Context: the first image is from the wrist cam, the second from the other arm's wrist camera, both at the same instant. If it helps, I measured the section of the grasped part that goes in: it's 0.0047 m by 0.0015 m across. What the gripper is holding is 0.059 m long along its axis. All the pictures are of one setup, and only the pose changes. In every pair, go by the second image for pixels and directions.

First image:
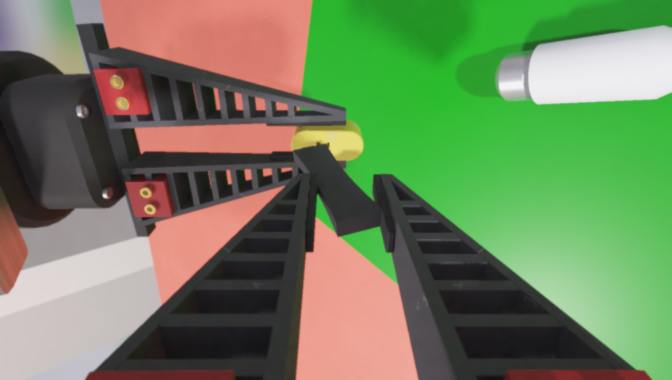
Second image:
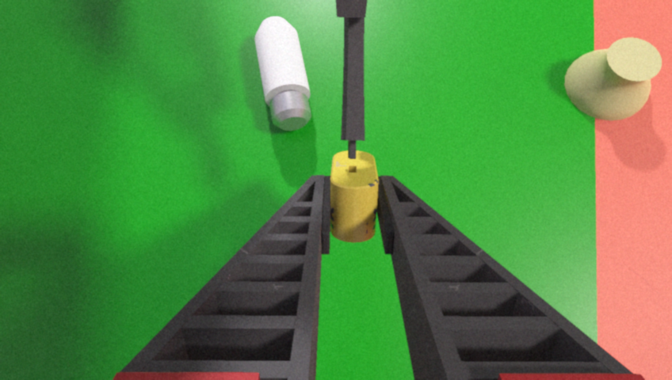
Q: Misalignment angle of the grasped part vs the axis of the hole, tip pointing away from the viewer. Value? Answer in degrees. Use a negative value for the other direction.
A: -16
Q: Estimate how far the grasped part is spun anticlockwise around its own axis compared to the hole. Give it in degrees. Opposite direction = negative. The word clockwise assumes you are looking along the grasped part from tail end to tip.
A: 6
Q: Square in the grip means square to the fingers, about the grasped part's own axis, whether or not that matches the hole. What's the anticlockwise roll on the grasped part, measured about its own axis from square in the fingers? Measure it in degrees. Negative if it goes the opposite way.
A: 7

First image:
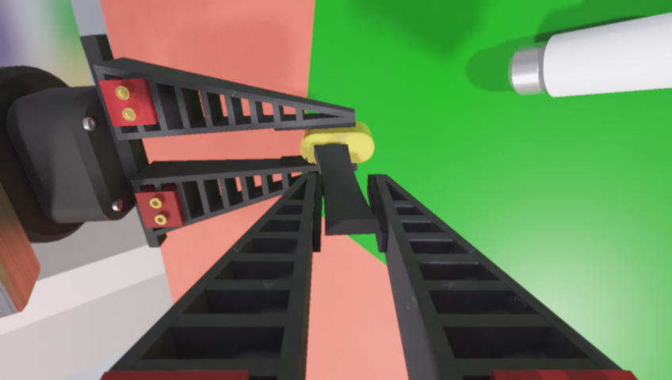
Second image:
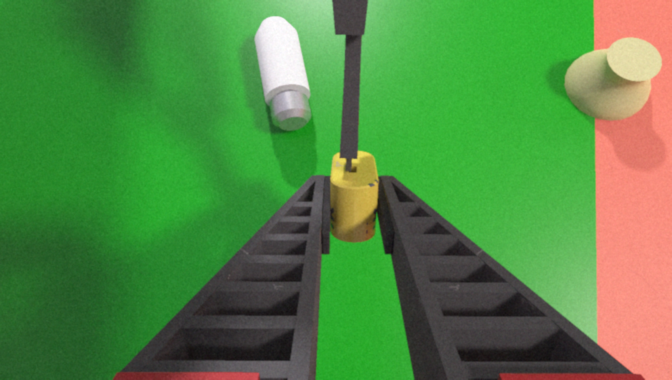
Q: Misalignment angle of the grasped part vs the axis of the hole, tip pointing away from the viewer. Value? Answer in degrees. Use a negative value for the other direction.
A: -5
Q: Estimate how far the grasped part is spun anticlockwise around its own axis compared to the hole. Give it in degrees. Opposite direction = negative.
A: -2
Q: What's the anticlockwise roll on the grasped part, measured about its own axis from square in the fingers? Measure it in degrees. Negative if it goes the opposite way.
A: 0

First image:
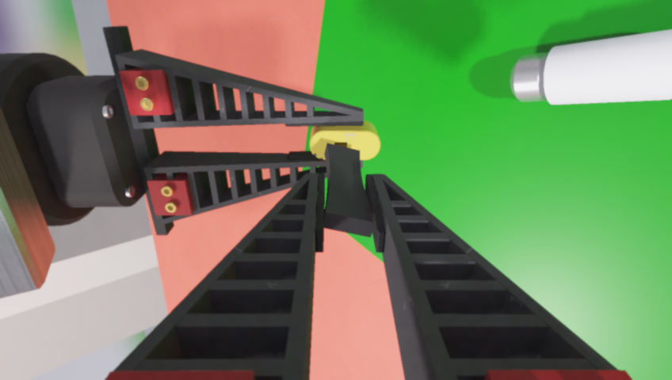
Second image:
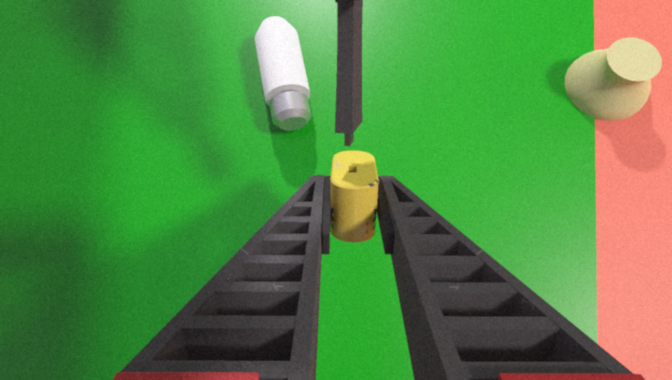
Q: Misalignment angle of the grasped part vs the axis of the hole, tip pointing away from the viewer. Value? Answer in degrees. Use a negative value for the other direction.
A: 0
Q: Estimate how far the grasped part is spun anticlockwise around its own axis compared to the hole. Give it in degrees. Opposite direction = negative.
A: -13
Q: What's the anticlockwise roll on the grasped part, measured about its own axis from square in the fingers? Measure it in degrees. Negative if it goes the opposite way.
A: -13

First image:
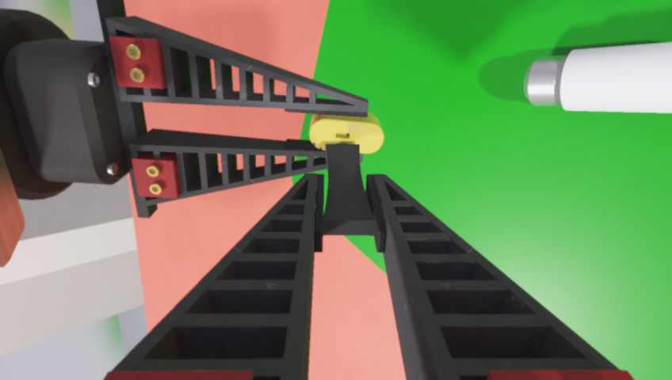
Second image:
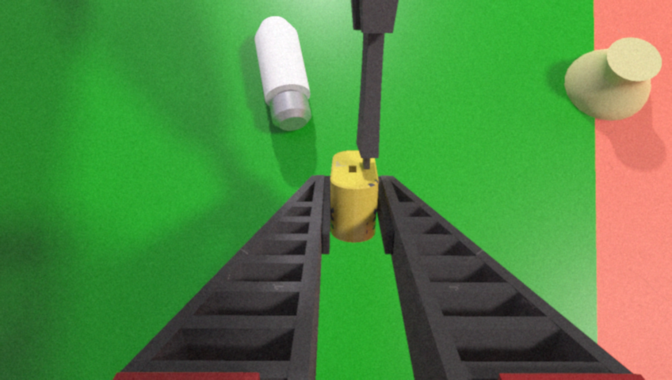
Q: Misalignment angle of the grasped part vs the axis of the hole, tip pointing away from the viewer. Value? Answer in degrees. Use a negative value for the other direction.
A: 0
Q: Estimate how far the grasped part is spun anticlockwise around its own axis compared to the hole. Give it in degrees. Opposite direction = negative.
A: 5
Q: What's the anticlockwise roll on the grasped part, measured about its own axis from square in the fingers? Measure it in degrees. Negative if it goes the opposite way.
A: 0

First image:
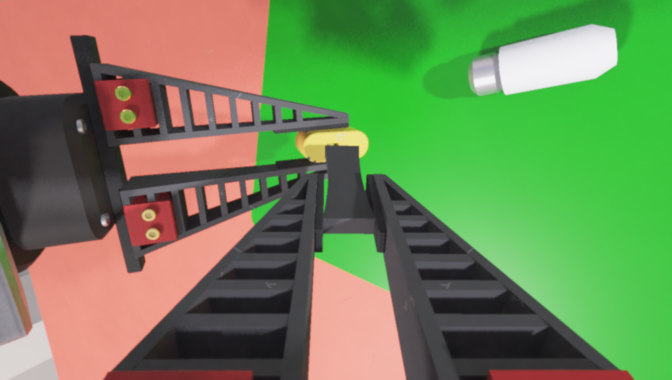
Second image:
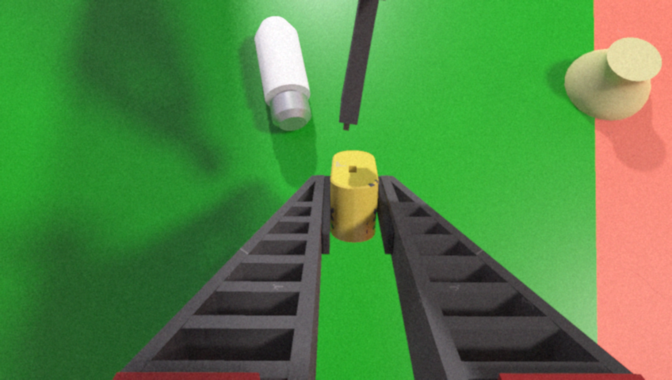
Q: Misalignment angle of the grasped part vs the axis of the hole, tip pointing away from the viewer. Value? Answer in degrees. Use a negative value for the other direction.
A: 17
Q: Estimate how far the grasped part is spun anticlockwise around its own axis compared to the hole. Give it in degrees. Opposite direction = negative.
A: 0
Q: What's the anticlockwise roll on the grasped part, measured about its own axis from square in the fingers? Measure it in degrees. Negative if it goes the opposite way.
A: 0

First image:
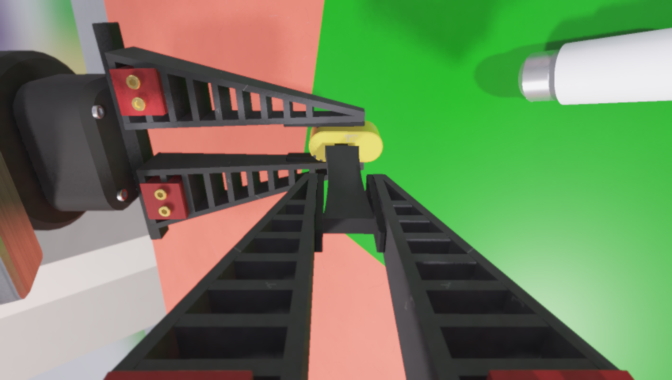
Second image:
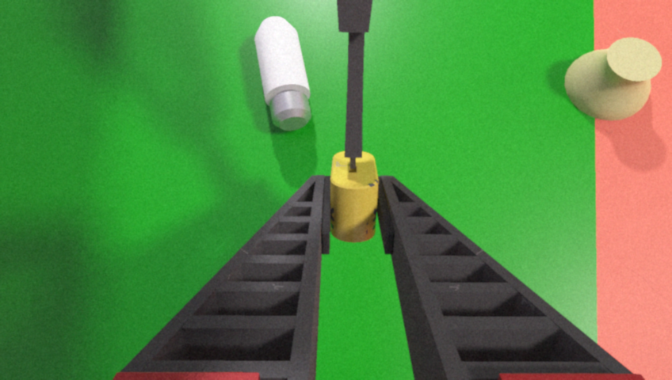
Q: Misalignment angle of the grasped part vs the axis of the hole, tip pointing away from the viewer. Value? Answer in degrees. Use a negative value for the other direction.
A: 0
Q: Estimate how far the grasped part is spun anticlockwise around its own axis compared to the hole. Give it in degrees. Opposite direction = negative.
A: 0
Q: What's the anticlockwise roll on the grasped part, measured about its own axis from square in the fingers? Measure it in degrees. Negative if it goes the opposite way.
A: 0
